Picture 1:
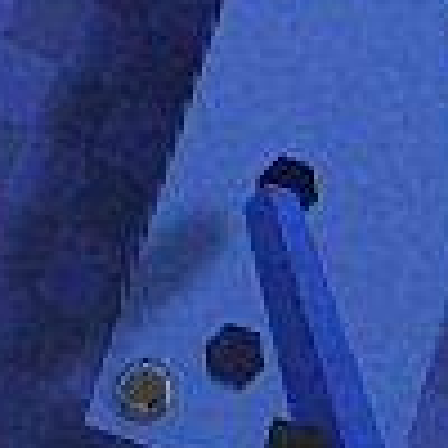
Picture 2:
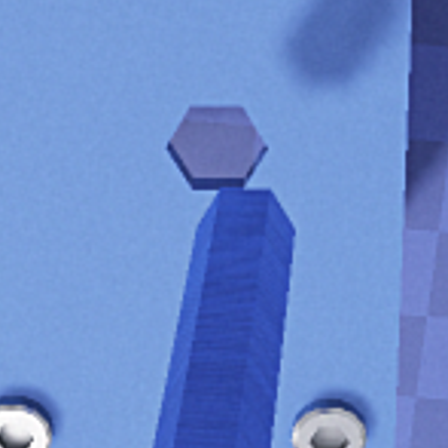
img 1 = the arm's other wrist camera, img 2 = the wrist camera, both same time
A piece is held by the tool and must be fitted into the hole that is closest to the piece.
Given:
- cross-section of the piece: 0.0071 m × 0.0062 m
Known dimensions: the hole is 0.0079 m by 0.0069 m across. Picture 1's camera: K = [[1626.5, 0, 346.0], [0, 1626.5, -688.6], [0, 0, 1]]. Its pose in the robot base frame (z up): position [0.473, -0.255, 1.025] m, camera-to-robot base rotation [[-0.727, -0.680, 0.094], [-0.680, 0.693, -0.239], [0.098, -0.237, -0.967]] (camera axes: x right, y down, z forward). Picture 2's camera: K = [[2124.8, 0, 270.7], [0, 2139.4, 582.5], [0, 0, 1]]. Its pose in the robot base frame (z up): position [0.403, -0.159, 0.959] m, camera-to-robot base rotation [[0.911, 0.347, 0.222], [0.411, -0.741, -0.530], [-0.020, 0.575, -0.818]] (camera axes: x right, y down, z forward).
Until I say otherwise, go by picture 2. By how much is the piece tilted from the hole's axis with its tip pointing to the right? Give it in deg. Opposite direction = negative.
2.2
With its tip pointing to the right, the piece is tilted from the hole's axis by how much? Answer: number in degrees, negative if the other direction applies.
2.2
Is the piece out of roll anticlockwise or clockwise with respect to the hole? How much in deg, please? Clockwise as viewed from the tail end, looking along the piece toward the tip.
0.0°
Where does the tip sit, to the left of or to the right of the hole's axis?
right
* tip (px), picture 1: [272, 215]
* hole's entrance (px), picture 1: [287, 189]
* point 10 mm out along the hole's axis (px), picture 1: [292, 213]
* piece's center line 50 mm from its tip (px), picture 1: [326, 401]
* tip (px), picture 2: [246, 228]
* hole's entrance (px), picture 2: [216, 148]
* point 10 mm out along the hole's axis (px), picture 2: [211, 204]
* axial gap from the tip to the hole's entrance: 14 mm
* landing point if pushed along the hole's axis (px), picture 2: [251, 149]
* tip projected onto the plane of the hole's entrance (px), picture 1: [266, 182]
